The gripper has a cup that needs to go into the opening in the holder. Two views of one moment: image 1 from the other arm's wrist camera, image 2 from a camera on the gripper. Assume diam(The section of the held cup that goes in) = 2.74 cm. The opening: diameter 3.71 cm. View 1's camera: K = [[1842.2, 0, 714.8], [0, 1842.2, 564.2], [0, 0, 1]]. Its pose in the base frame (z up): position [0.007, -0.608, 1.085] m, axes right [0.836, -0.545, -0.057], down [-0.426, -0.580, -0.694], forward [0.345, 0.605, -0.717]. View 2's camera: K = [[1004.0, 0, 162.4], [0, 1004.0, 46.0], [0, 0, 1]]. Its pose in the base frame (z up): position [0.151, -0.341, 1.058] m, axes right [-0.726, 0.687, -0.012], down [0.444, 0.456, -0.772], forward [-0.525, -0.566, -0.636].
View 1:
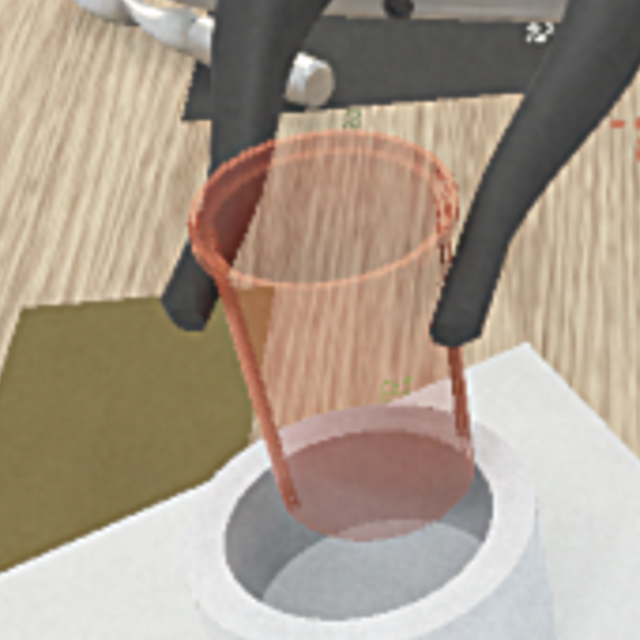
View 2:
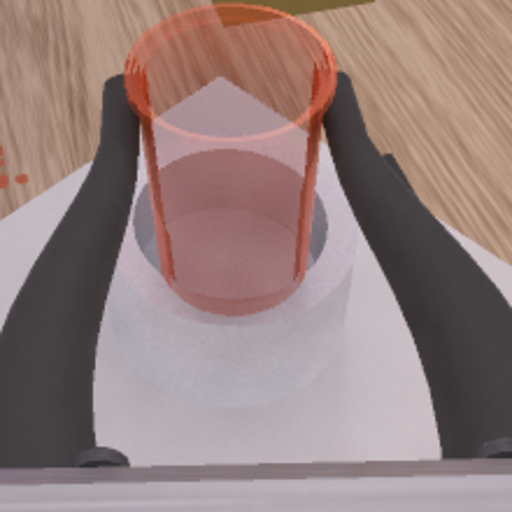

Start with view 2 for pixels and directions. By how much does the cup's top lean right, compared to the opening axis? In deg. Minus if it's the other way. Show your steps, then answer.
Leading end at (233, 253)
30 mm back along its center line: (230, 136)
If it were straight, that would be at (239, 136)
The difference has a component of 8.3 px left
At about 6.1 px/mm, that's 8.3 / 6.1 = 1.4 mm
Its top leans asin(1.4 / 30) = 3° that way, so its leading end points right
So: -3
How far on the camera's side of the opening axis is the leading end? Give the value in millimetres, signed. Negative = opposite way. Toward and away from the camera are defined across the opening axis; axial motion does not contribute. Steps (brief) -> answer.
View 2: leading end at (233, 253), opening at (229, 218)
View 1: leading end at (377, 471), opening at (359, 520)
Let g be the gap along the axis, d the offset away from view 2's camera, and s the offset to the right in view 2
s ≈ 1.0 mm
In view 2 it looks -6.3 mm out along the axis: 0.65 g + 0.76 d = -6.3
In view 1 it looks 6.0 mm out along the axis: 0.74 g - 0.56 d + 0.37 s = 6.0
Solving: g = 0.8 mm, d = -9.0 mm
So: +9.0
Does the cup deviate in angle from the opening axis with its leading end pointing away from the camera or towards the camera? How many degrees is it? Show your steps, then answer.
Leading end at (233, 253)
30 mm back along its center line: (230, 136)
If it were straight, that would be at (239, 136)
The difference has a component of 0.1 px towards the camera
At about 4.28 px/mm, that's 0.1 / 4.28 = 0.0 mm
Its top leans asin(0.0 / 30) = 0° that way
So: 0°
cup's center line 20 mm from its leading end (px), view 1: (355, 361)
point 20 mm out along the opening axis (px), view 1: (328, 410)
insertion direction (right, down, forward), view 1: [0.06, 0.69, 0.72]
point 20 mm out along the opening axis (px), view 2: (233, 143)
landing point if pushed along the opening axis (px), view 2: (233, 256)
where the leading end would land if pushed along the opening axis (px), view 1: (378, 475)
